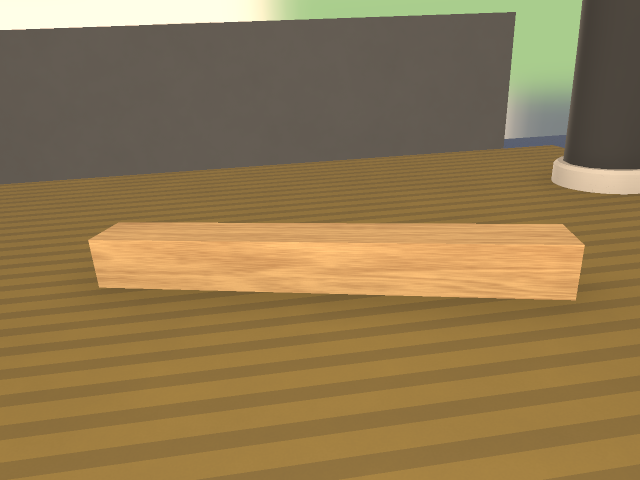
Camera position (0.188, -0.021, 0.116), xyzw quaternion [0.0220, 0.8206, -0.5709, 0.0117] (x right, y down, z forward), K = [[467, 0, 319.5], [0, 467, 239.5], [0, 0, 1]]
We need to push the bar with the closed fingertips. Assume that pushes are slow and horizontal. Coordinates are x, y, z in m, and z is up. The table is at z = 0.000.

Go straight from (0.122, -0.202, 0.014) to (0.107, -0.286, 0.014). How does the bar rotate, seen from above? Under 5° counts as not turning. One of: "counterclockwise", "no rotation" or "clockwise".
counterclockwise
